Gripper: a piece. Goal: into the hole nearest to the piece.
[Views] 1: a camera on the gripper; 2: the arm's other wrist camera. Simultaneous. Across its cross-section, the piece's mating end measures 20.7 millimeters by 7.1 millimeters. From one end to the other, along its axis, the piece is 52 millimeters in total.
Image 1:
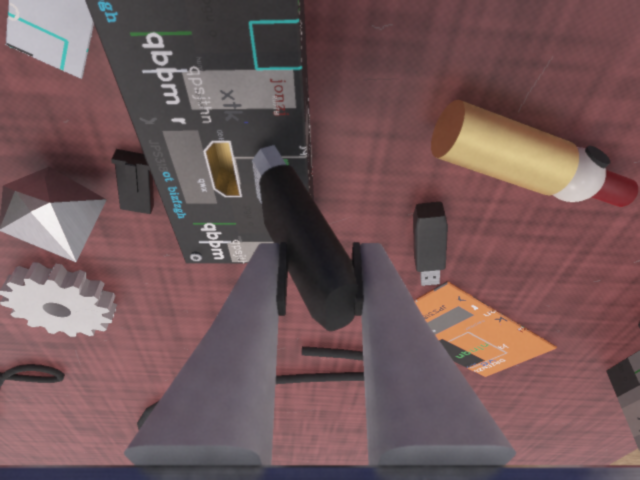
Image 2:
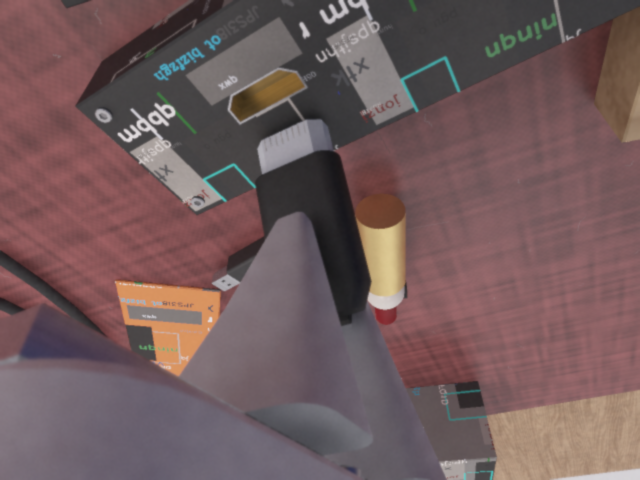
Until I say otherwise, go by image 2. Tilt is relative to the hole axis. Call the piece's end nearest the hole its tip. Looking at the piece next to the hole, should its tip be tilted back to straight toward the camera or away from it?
Its tip should be tilted back away from the camera.

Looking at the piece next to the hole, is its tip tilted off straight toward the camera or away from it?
Its tip is tilted off toward the camera.

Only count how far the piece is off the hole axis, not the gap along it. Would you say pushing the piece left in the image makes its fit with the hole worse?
No

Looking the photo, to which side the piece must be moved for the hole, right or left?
Left

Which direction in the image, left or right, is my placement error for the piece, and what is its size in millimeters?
Right, 8 mm

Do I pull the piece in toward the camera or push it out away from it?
Pull it in toward the camera, 11 mm.

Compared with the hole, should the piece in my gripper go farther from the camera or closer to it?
It should go closer to the camera.

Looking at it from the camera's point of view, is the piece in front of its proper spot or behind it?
behind

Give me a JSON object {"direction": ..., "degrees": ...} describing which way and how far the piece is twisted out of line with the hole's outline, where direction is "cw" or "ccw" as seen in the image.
{"direction": "cw", "degrees": 2}

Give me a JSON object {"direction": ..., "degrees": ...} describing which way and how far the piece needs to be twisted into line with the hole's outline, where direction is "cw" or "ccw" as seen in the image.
{"direction": "ccw", "degrees": 2}

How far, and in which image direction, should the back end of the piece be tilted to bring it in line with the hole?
14° to the left

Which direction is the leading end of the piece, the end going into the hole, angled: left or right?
left
